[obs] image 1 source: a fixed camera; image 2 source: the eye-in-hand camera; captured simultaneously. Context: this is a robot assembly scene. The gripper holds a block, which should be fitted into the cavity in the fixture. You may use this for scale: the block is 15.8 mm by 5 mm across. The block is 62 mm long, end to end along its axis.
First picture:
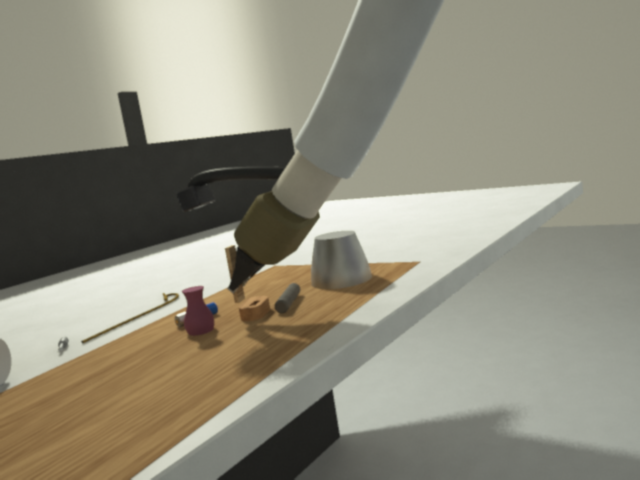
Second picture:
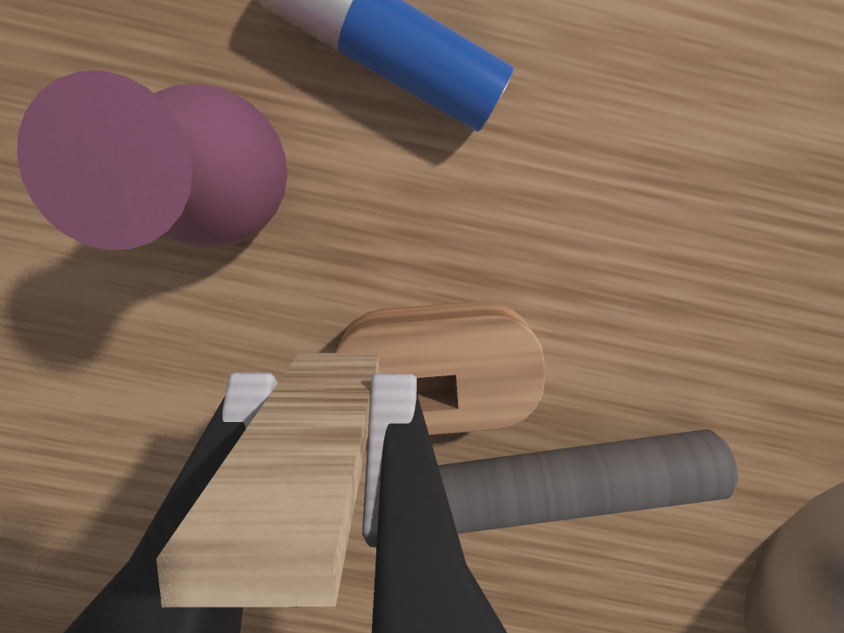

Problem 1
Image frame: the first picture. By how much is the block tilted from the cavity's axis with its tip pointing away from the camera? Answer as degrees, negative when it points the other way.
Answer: -1

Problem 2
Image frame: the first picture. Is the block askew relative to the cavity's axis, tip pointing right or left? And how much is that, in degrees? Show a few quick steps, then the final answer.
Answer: Tip at (240, 300)
50 mm back along its center line: (231, 256)
If it were straight, that would be at (232, 256)
The difference has a component of 0.2 px left
At about 0.93 px/mm, that's 0.2 / 0.93 = 0.2 mm
Its back end leans asin(0.2 / 50) = 0° that way
Final answer: 0°

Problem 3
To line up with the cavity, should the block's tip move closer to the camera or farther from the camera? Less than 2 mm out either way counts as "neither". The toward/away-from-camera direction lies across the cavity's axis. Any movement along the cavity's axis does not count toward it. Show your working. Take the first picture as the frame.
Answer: The first picture: tip at (240, 300), cavity at (254, 303)
The second picture: tip at (339, 365), cavity at (414, 395)
Let g be the gap along the axis, d the offset away from the first picture's camera, and s the offset to the right in the first picture
s ≈ -15.5 mm
In the first picture it looks 5.4 mm out along the axis: 0.97 g + 0.26 d = 5.4
In the second picture it looks -15.2 mm across the axis (right is positive): 0.87 d + 0.49 s = -15.2
Solving: g = 7.9 mm, d = -8.7 mm
Final answer: farther

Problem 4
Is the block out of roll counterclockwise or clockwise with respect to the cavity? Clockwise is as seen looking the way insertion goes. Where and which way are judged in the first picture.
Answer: clockwise

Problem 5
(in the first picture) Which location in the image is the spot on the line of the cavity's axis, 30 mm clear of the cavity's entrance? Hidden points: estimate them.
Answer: (250, 277)

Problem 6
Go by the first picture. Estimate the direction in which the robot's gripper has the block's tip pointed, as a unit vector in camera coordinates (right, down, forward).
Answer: [0.16, 0.98, 0.15]

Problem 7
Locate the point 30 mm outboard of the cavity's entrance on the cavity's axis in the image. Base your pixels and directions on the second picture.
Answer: (412, 465)

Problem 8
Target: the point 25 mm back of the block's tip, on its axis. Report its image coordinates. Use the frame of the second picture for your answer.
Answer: (317, 416)

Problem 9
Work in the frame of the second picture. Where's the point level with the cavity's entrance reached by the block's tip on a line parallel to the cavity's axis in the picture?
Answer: (344, 352)

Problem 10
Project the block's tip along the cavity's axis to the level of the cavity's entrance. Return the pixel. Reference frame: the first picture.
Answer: (241, 307)
